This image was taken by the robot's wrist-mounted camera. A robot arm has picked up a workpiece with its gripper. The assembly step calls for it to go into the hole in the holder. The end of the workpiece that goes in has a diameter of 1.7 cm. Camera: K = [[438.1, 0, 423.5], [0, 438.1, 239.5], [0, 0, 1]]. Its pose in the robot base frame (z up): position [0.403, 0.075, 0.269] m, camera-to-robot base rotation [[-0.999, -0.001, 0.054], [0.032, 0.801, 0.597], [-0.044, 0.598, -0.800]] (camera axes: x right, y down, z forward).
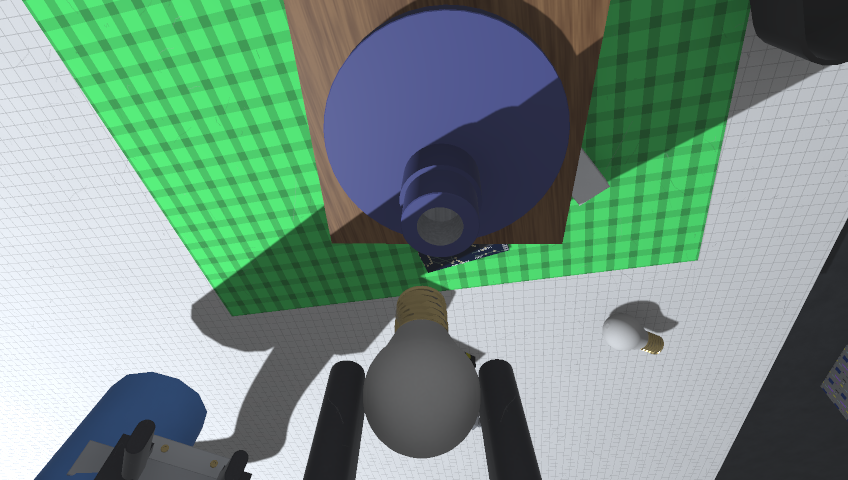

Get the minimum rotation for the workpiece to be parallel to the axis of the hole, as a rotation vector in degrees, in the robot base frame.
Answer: [-5, 3, 0]
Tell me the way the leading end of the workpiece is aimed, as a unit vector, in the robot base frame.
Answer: [0.06, 0.09, -0.99]
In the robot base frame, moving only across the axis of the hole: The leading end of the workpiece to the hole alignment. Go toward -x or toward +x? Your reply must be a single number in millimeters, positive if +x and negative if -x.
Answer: -5.8
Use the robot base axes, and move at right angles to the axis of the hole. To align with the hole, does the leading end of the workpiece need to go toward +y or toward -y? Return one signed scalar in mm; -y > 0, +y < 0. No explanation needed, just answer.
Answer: 7.3
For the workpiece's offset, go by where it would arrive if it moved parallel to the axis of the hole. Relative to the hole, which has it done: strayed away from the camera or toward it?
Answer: away
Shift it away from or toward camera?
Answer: Toward
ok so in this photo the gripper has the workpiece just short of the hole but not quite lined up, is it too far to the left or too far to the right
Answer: too far to the left
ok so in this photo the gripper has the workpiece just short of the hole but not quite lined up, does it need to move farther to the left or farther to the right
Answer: farther to the right
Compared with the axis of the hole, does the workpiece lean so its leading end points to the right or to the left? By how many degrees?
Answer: left, 2.9 degrees
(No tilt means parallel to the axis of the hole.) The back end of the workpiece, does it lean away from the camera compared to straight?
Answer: No
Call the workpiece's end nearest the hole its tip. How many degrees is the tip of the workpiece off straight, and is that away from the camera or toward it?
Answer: 5.6°, away from the camera
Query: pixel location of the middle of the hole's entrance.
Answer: [440, 227]
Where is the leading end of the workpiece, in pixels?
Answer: [421, 304]
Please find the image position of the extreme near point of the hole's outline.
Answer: [441, 207]
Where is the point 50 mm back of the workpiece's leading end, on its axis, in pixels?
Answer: [422, 440]
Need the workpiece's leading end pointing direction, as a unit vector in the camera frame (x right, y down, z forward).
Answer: [-0.01, -0.52, 0.85]
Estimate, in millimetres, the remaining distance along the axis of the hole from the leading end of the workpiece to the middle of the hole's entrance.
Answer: 34.6 mm
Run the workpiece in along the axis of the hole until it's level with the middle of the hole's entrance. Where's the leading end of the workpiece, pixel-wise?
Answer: [425, 242]
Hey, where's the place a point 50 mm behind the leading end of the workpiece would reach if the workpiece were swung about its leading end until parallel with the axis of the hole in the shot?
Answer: [411, 451]
